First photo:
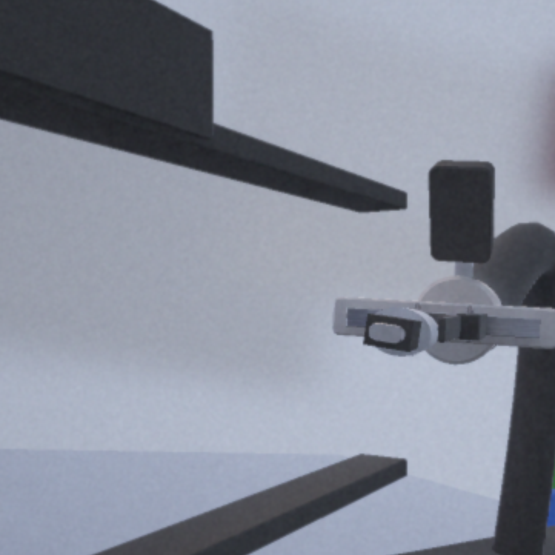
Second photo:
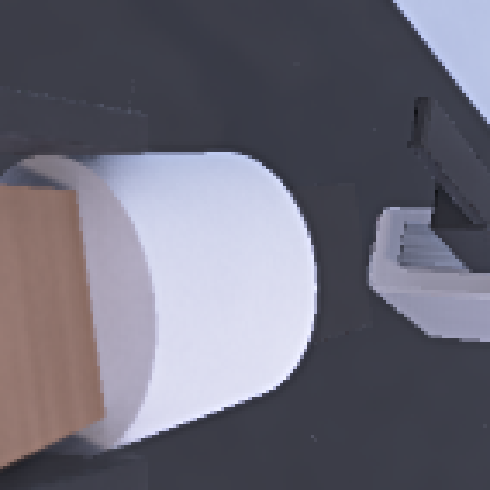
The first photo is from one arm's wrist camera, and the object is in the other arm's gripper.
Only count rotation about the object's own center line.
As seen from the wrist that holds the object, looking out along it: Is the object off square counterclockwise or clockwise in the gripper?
Counterclockwise
